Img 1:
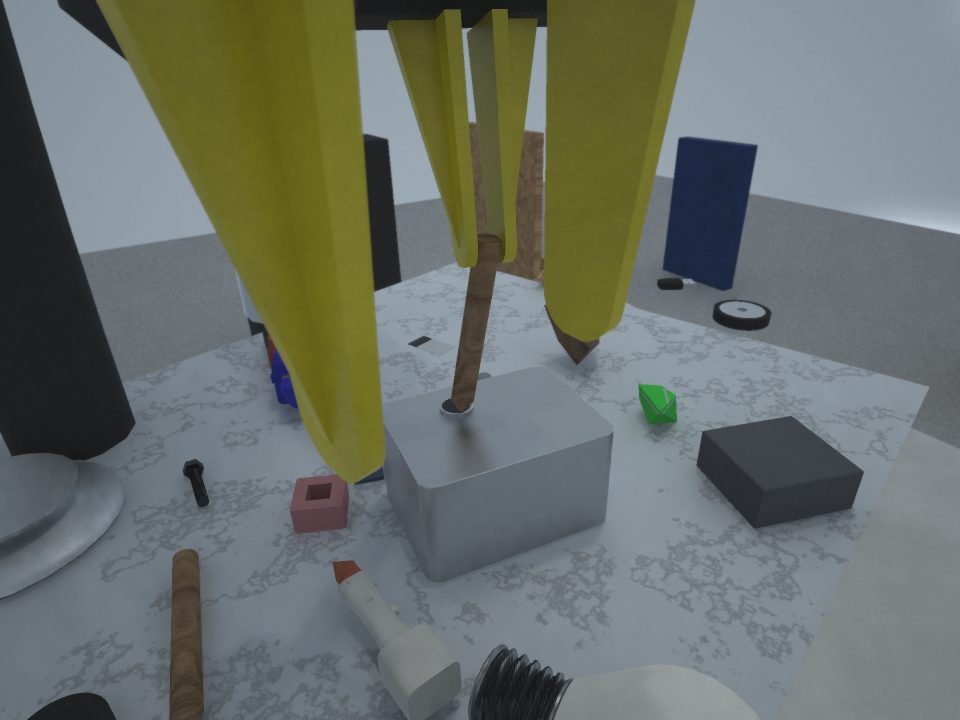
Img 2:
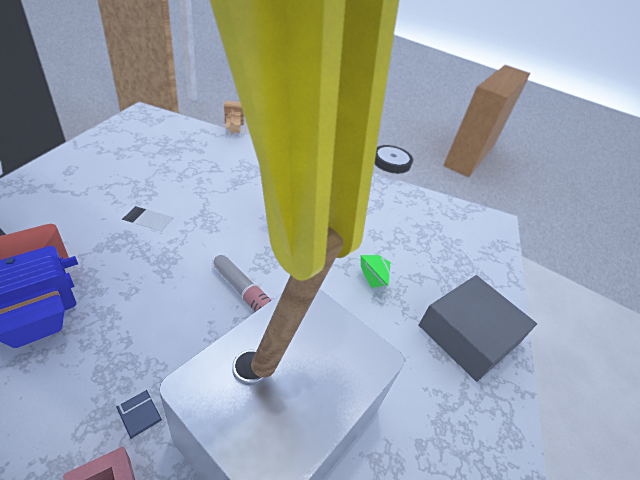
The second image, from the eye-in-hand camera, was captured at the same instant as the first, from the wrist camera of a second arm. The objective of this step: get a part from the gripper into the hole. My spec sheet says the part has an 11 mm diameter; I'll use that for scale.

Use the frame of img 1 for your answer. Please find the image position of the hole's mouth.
[456, 405]

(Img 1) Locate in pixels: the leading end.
[460, 409]

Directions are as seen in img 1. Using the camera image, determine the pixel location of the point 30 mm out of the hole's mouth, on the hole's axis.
[453, 350]

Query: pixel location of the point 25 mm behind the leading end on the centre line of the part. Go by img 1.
[467, 365]

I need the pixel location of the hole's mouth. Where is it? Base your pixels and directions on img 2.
[250, 365]

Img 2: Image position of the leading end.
[260, 372]

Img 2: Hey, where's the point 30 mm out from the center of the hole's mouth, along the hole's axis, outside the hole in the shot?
[253, 327]

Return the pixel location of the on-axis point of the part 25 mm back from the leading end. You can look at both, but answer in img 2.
[274, 343]

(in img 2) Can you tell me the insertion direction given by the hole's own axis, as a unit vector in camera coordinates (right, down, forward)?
[-0.14, 0.72, 0.67]

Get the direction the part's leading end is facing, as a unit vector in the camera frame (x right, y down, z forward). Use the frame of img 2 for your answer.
[-0.33, 0.69, 0.64]

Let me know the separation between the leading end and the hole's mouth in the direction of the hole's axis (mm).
0.9 mm

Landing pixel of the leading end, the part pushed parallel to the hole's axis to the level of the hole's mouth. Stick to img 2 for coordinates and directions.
[259, 373]

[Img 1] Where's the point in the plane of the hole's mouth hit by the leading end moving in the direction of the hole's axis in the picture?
[460, 411]

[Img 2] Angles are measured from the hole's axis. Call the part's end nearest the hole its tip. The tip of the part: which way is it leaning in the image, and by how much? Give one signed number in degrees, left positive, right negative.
10.8°

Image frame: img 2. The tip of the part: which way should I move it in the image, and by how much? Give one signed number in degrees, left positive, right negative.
-10.8°

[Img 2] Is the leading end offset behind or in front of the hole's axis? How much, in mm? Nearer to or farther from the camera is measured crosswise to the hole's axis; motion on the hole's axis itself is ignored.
In front, 4.2 mm

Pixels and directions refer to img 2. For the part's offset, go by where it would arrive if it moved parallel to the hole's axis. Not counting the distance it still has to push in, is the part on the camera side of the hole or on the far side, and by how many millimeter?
On the camera side, 4.2 mm.

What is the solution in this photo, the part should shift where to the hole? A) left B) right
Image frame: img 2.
A

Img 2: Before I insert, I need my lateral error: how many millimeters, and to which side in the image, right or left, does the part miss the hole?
4.3 mm, right

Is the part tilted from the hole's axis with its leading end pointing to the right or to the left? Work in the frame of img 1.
Left

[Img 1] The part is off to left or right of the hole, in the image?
Right

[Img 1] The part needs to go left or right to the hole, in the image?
Left
